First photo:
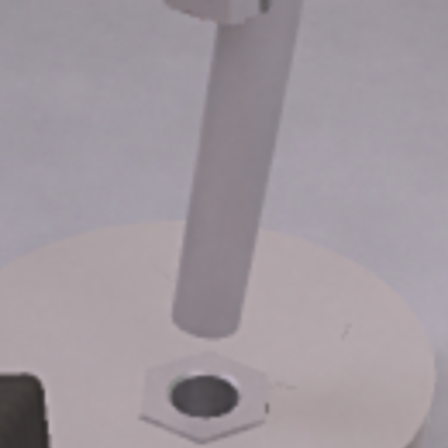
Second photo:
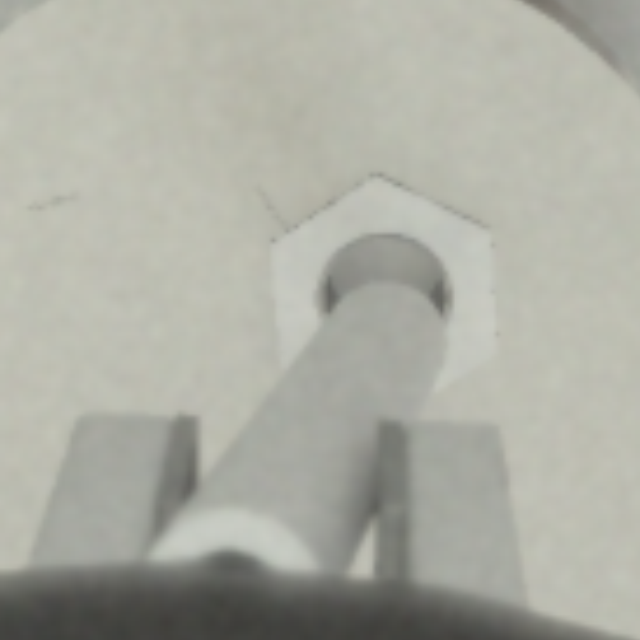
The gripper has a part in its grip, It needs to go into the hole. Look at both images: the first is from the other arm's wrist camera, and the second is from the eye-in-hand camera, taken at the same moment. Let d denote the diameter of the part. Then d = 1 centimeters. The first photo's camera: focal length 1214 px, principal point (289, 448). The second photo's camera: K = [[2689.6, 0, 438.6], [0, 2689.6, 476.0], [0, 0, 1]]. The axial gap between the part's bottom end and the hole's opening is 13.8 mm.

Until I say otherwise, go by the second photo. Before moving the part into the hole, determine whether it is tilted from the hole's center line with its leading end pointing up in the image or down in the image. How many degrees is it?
down, 5.3°
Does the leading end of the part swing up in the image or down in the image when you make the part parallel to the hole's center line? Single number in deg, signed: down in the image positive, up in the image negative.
-5.3
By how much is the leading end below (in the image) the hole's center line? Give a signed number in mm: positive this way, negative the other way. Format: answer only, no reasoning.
0.0
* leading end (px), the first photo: (205, 319)
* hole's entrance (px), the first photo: (204, 393)
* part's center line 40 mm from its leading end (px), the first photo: (253, 52)
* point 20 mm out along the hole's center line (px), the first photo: (205, 283)
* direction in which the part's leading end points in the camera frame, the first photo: [-0.19, 0.76, 0.62]
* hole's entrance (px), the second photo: (384, 299)
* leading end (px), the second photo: (385, 343)
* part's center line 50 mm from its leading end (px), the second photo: (299, 486)
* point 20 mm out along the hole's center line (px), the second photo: (386, 364)
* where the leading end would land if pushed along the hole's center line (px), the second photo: (384, 299)
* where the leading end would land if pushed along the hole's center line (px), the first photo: (204, 393)
